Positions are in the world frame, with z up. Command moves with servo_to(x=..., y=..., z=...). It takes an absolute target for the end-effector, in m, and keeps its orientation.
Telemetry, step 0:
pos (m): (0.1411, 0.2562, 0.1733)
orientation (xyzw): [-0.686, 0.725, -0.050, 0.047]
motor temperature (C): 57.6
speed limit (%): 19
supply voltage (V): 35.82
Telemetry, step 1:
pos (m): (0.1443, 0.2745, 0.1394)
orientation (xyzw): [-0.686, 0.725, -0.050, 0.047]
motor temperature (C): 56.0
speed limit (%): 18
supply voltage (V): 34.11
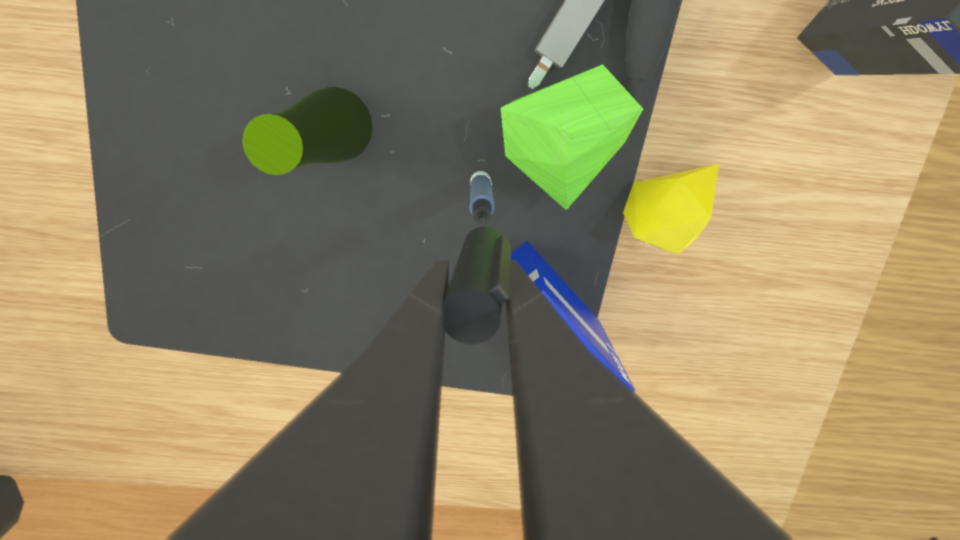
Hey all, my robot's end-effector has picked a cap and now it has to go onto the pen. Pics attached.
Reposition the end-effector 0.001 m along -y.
servo_to(x=0.1443, y=0.2735, z=0.1394)
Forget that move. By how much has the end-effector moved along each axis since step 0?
(0.0032, 0.0183, -0.0339)
